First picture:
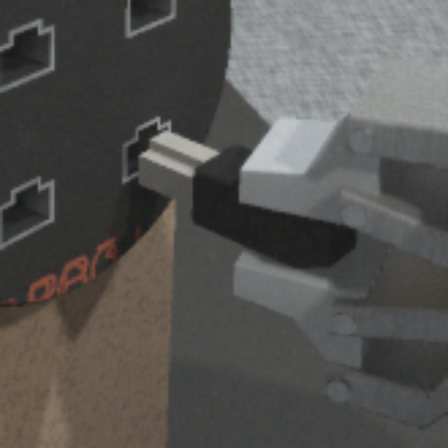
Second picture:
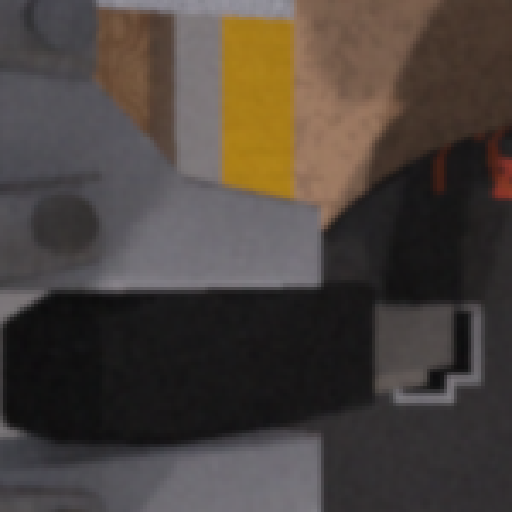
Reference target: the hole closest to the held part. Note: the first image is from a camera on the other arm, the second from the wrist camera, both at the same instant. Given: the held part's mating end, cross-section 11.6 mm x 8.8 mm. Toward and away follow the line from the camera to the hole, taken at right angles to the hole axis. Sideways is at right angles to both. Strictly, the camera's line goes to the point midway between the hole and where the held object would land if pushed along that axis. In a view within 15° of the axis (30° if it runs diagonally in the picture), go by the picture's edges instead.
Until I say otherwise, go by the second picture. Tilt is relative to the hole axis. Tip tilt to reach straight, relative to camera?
2° away from the camera.

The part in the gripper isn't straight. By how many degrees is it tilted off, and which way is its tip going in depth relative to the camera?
2°, tip toward the camera

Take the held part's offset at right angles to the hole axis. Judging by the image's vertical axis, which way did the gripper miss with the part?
Up

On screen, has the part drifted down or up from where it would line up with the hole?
Up

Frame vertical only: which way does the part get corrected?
Toward the bottom
